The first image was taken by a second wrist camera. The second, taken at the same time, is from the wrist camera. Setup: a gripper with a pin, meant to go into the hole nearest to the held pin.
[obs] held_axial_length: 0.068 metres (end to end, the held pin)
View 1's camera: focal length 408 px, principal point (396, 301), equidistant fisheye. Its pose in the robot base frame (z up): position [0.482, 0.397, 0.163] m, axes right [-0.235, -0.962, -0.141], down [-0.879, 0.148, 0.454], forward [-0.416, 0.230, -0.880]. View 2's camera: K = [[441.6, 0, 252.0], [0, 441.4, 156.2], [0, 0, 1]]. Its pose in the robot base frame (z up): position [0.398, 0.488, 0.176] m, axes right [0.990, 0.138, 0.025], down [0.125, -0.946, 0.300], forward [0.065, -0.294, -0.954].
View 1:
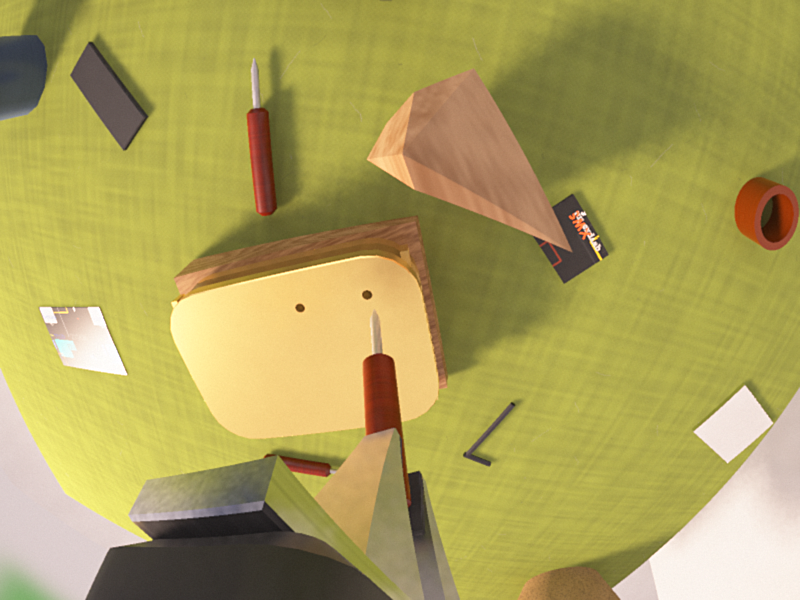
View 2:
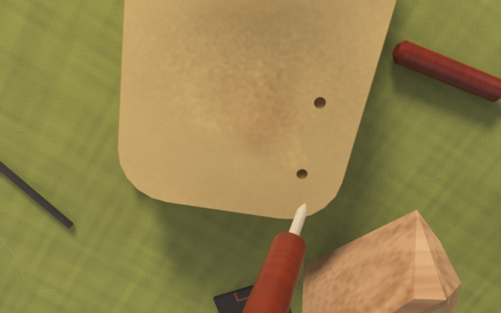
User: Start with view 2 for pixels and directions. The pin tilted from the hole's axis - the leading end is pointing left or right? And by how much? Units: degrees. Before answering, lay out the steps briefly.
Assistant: Leading end at (304, 203)
30 mm back along its center line: (284, 261)
If it were straight, that would be at (317, 265)
The difference has a component of 31.8 px left
At about 3.9 px/mm, that's 31.8 / 3.9 = 8.2 mm
Its rear end leans asin(8.2 / 30) = 16° that way, so its leading end points right
Answer: Right, 16°
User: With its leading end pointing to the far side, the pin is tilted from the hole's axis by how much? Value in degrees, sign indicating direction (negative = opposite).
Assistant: 5
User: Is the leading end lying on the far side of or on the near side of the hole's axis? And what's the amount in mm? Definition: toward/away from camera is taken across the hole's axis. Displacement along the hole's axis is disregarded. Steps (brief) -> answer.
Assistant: View 2: leading end at (304, 203), hole at (302, 174)
View 1: leading end at (374, 309), hole at (367, 295)
Let g be the gap along the axis, d the offset away from view 2's camera, and s the offset to the right in view 2
s ≈ -1.1 mm
In view 2 it looks 9.4 mm out along the axis: 0.48 g + 0.88 d + 0.01 s = 9.4
In view 1 it looks 4.3 mm out along the axis: 0.42 g - 0.64 d - 0.64 s = 4.3
Solving: g = 13.6 mm, d = 3.3 mm
Answer: Far side, 3.3 mm
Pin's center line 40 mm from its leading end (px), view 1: (382, 411)
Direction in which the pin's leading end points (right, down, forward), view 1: [-0.09, -0.66, 0.75]
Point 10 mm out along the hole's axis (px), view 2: (305, 188)
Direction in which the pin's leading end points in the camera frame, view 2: [0.28, -0.40, 0.87]
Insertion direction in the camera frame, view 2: [0.00, -0.43, 0.90]
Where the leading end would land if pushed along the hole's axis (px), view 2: (300, 183)
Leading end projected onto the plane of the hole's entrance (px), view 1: (376, 292)
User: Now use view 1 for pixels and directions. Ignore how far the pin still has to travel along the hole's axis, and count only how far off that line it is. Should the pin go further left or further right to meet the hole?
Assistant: left
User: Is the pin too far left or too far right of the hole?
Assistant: right
